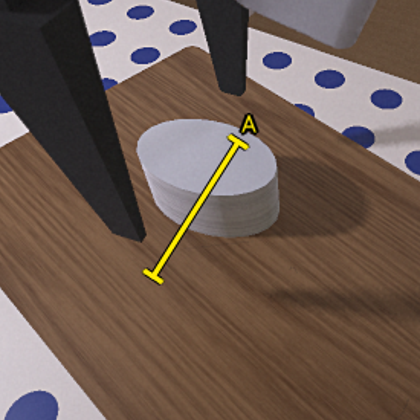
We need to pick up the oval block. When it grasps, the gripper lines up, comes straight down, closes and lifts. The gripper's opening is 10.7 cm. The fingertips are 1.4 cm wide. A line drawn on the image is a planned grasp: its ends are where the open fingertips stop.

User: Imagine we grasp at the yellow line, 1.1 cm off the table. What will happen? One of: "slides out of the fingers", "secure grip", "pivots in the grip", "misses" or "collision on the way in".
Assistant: secure grip
